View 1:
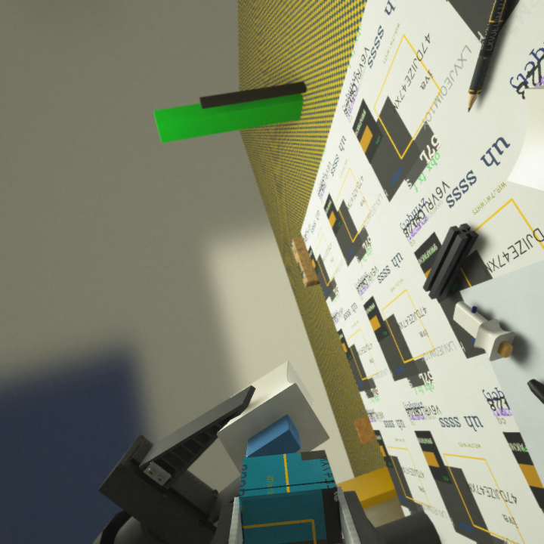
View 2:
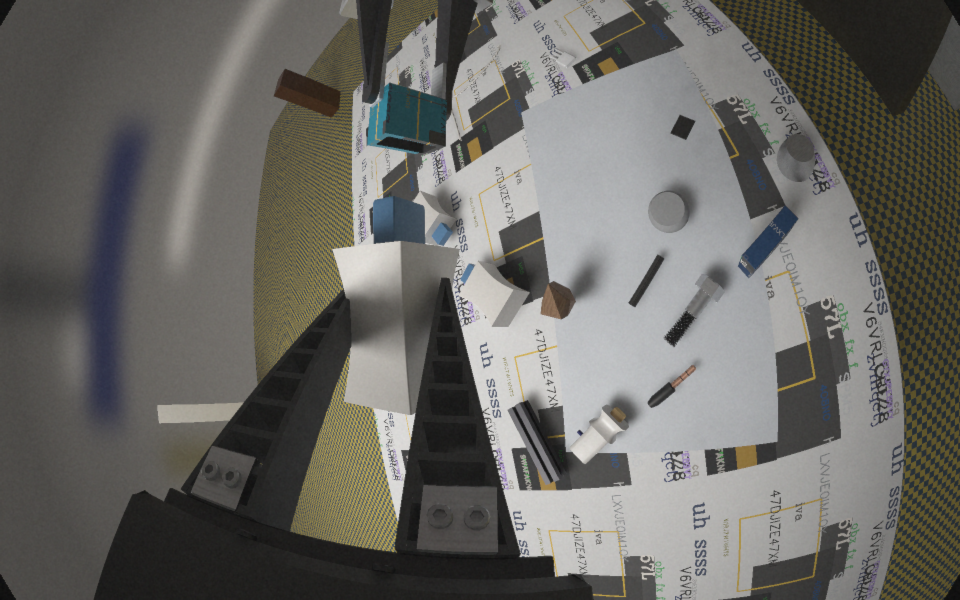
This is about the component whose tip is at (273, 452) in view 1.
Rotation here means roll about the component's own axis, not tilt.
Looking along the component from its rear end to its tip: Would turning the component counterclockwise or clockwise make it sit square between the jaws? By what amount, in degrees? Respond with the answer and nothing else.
clockwise, 20.7°

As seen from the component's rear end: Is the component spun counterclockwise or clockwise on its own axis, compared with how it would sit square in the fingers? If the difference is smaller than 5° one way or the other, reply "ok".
counterclockwise

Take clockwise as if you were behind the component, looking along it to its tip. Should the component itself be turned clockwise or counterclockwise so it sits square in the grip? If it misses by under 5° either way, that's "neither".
clockwise

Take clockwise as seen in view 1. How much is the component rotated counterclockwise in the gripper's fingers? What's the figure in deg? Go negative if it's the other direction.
-20.7
